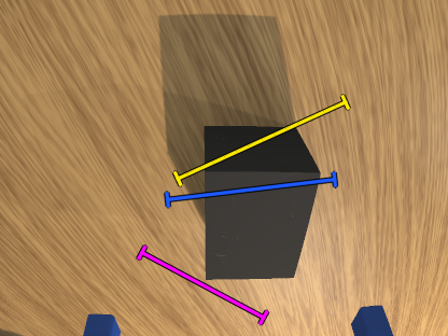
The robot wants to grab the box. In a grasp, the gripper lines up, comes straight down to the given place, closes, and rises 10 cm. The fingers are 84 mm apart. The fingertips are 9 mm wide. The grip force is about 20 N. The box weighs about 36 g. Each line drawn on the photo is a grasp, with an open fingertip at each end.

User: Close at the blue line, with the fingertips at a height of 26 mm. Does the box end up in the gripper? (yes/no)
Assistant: yes
